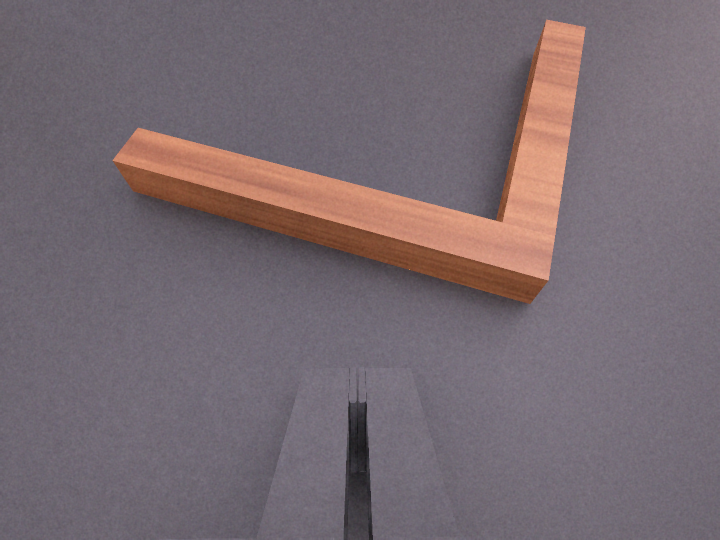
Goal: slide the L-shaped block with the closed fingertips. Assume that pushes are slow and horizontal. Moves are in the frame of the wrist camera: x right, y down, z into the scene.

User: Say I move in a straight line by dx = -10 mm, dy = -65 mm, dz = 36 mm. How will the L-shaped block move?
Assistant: It slides, and turns clockwise by about 15° (seen from above).

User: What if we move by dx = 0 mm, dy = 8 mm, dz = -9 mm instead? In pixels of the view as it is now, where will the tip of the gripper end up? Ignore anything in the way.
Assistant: (357, 438)

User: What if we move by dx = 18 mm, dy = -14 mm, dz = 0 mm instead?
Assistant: (421, 348)

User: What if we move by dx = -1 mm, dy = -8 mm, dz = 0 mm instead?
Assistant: (355, 367)
